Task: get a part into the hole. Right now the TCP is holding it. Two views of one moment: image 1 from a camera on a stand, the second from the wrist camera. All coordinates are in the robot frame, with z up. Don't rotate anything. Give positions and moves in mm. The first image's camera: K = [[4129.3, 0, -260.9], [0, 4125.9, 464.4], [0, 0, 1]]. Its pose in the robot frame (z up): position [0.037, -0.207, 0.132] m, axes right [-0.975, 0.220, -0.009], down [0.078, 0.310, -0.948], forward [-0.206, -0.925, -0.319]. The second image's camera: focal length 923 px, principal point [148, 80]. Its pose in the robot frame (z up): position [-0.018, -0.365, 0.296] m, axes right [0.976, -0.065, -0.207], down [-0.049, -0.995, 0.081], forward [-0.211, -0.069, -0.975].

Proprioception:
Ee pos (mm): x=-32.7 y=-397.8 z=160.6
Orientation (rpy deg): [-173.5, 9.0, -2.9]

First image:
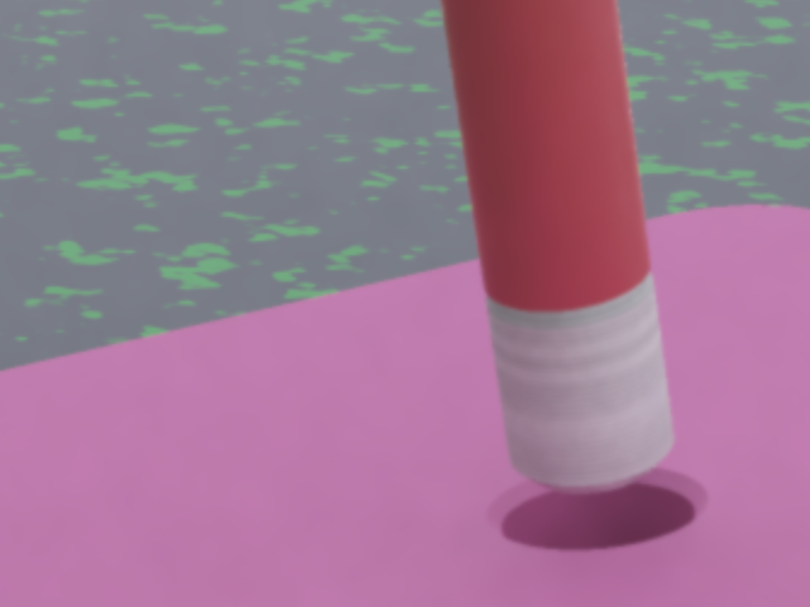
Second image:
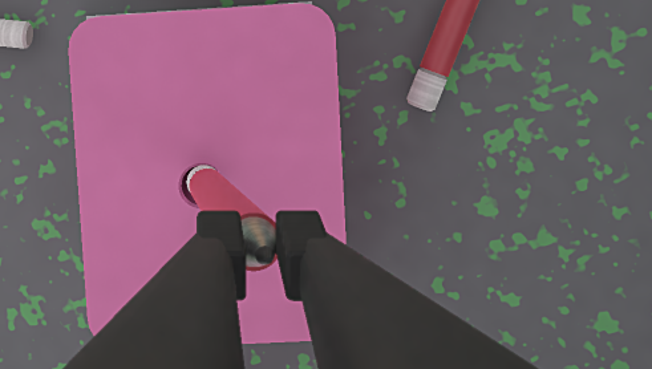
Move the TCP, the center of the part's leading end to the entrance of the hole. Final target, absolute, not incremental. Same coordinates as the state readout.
x=-33.8 y=-399.5 z=157.4

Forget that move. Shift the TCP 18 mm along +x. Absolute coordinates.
x=-14.7 y=-397.8 z=160.6
